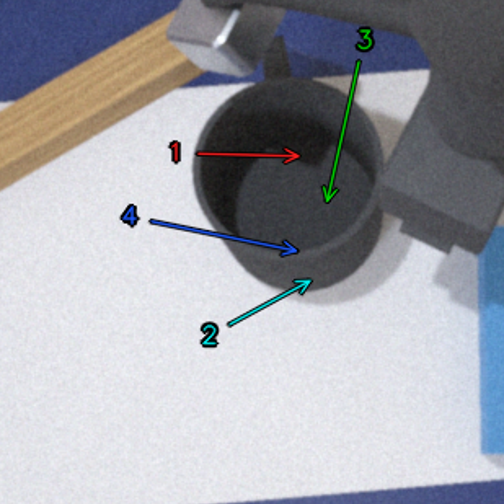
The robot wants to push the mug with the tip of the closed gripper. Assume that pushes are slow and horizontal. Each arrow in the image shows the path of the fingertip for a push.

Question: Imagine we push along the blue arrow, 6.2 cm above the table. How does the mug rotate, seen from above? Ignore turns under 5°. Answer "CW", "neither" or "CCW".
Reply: CCW
